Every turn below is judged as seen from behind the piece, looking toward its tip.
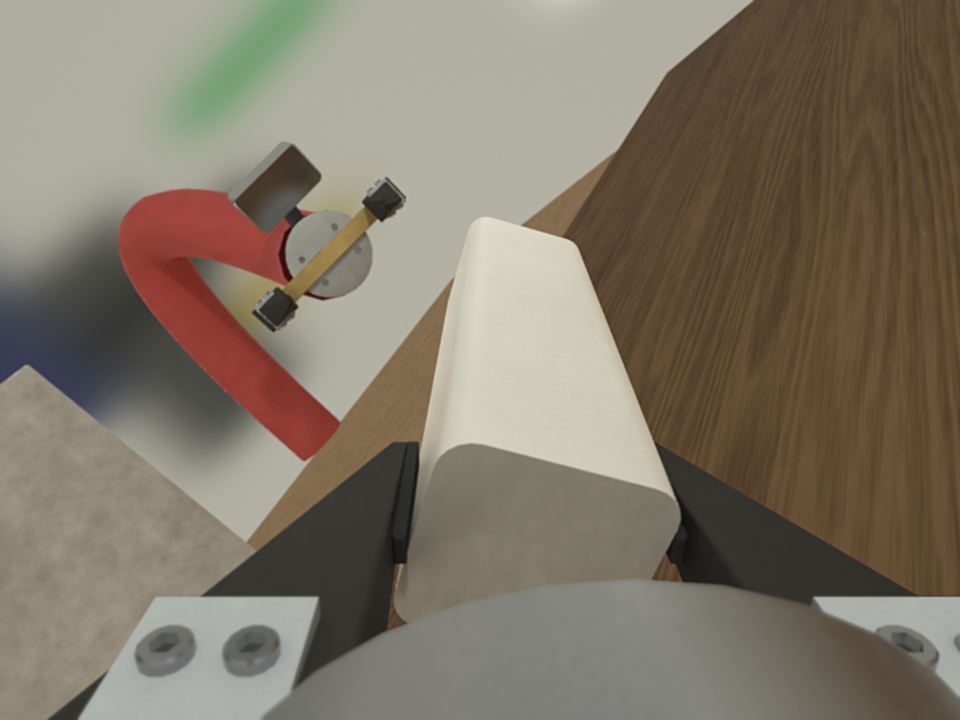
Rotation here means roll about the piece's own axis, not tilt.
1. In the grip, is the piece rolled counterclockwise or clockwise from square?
clockwise
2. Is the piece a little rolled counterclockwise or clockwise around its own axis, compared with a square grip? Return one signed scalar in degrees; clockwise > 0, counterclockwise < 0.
15
